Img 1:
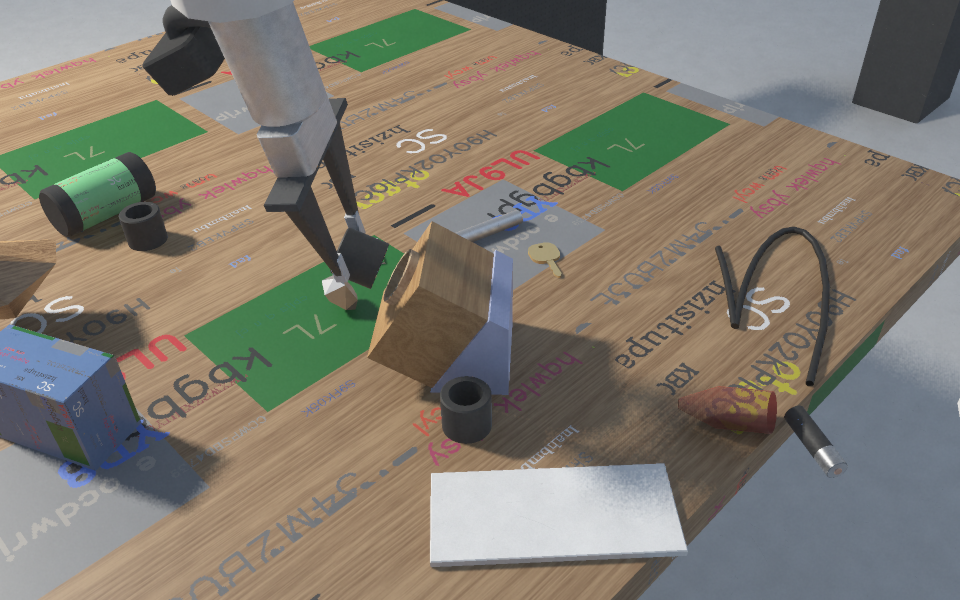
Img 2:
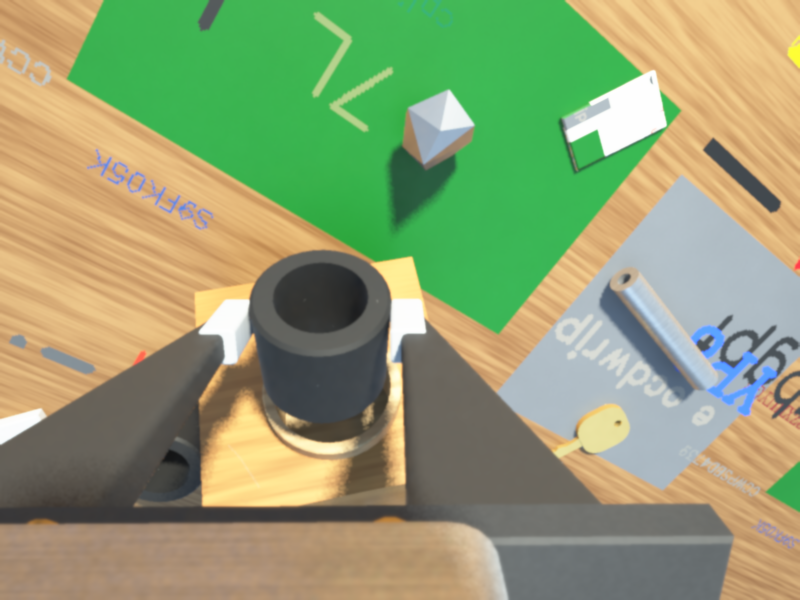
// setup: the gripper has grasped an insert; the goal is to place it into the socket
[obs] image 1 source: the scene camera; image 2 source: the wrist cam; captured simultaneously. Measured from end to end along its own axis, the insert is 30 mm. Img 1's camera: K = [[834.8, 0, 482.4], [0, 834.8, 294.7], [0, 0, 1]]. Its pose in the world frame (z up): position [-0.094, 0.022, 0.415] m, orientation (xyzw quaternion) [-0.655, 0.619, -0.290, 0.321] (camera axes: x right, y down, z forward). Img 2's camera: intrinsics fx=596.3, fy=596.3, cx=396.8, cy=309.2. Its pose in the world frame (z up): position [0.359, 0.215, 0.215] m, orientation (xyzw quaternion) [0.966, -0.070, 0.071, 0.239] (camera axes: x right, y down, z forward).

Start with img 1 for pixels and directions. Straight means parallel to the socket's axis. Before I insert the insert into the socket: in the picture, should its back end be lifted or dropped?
Lifted

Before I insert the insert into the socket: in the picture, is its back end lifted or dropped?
Dropped

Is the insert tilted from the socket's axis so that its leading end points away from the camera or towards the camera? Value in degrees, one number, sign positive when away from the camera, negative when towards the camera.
-9.9

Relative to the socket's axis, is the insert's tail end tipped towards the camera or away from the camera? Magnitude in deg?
away, 9.9°

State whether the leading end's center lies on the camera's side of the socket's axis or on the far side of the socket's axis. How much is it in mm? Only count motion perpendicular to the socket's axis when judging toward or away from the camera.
camera's side, 1.0 mm

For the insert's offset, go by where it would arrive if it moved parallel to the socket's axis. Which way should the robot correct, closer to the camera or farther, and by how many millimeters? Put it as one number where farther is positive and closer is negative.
+1.0 mm
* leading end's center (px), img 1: [380, 266]
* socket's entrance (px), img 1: [397, 275]
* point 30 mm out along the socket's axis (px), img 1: [357, 255]
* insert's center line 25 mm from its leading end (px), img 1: [345, 252]
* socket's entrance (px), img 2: [331, 385]
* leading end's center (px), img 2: [324, 369]
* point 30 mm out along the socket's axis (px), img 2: [320, 337]
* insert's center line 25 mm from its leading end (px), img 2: [321, 309]
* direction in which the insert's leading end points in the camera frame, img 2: [-0.06, 0.65, 0.76]
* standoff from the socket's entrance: 13.2 mm
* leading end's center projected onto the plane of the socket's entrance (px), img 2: [329, 388]
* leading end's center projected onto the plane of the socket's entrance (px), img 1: [397, 275]
